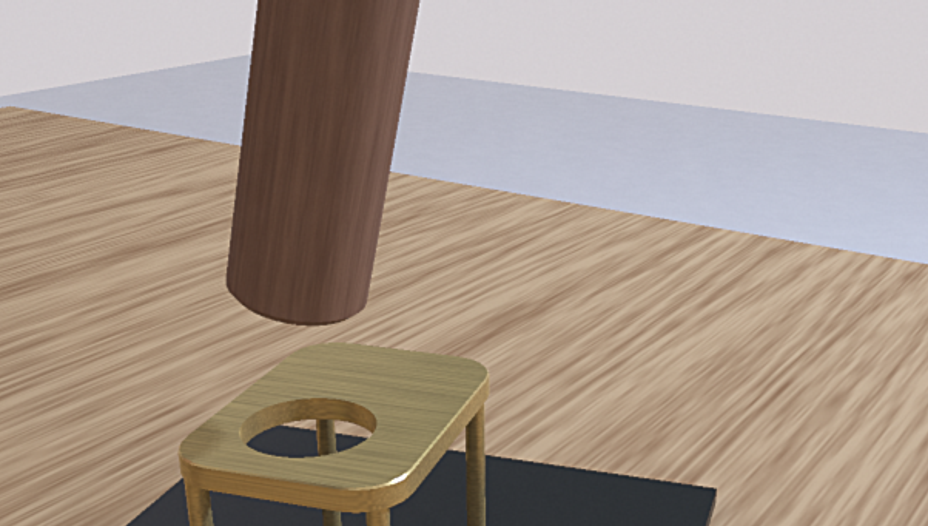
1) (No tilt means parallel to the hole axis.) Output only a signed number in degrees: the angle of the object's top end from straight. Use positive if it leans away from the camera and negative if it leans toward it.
-6.4

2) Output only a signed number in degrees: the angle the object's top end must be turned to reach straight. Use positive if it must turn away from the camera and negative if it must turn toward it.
6.4

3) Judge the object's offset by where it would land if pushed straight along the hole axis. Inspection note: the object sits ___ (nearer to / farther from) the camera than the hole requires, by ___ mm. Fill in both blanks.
Farther from, 2.0 mm

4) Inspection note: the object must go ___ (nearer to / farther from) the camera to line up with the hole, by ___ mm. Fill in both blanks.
Nearer to, 2.0 mm

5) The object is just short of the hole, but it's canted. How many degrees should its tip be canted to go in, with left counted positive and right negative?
-11.1°

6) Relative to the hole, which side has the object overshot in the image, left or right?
Left
